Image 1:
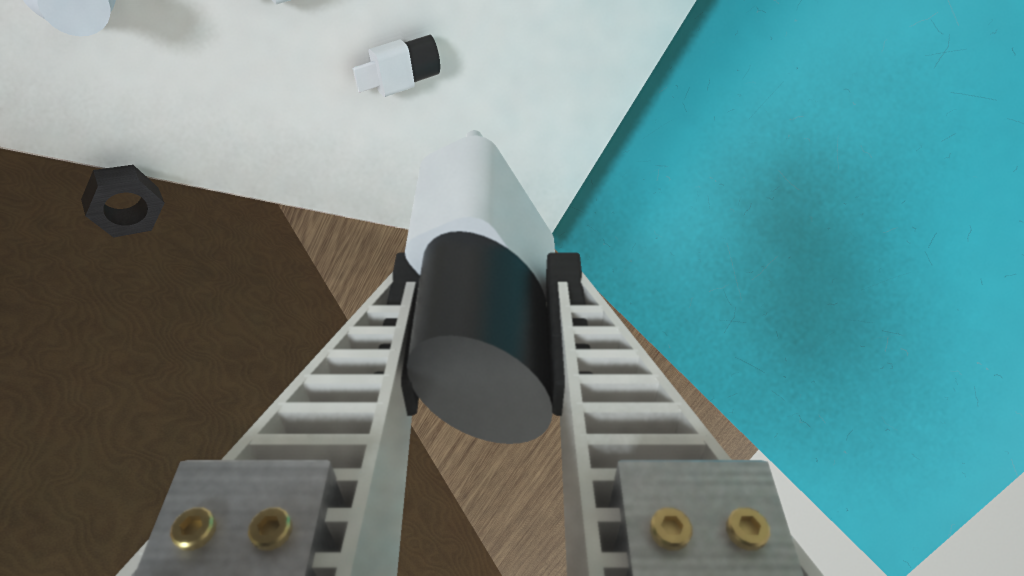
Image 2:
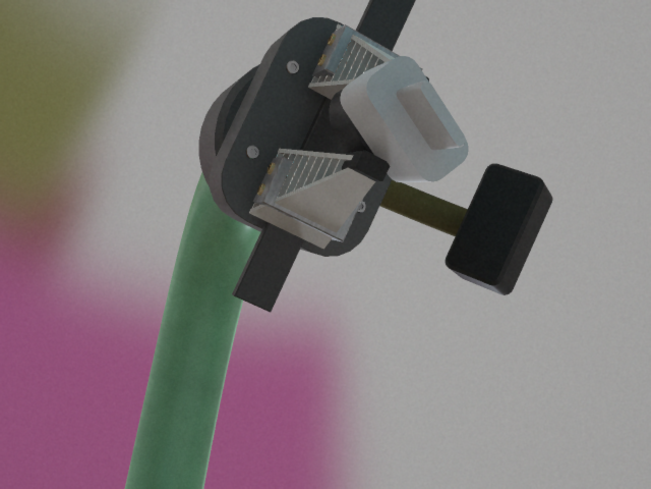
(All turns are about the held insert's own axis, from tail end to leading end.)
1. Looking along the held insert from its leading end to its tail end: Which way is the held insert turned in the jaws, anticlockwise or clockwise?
Clockwise
